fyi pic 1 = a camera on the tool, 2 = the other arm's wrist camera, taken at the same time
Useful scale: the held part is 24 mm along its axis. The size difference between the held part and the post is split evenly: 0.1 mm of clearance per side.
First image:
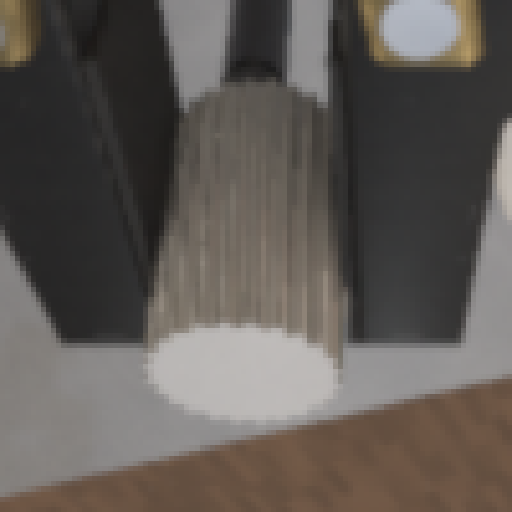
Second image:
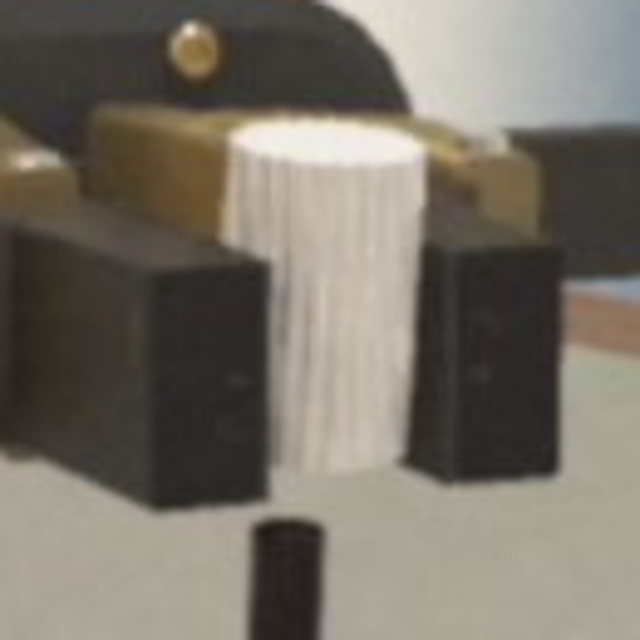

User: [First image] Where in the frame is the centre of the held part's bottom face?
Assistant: (264, 140)
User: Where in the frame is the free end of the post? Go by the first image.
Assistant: (253, 88)
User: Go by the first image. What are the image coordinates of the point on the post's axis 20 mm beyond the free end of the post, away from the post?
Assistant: (238, 250)
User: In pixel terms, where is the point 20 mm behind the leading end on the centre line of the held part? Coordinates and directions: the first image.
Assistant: (247, 332)
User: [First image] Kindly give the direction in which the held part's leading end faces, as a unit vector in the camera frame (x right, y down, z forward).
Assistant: [-0.01, -0.83, 0.55]
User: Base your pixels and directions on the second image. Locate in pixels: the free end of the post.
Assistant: (288, 524)
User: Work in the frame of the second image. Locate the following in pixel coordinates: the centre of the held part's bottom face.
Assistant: (309, 442)
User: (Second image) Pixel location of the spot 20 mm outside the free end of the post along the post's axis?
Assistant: (297, 270)
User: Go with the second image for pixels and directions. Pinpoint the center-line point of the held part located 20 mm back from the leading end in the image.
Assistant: (324, 192)
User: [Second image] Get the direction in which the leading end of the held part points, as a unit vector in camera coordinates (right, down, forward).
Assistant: [-0.05, 0.98, 0.20]
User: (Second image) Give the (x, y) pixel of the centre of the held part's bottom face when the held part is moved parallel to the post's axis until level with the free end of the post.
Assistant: (305, 524)
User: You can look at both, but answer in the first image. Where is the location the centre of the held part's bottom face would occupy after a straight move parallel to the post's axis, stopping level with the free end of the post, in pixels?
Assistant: (268, 92)
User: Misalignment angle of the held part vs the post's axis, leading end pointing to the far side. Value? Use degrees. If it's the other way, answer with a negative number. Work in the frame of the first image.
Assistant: -6
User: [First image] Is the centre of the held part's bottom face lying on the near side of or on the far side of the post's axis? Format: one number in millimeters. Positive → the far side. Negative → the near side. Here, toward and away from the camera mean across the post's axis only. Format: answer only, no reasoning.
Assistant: 0.3
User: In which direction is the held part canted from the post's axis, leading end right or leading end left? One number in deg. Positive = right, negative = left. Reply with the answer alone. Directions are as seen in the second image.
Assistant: -1
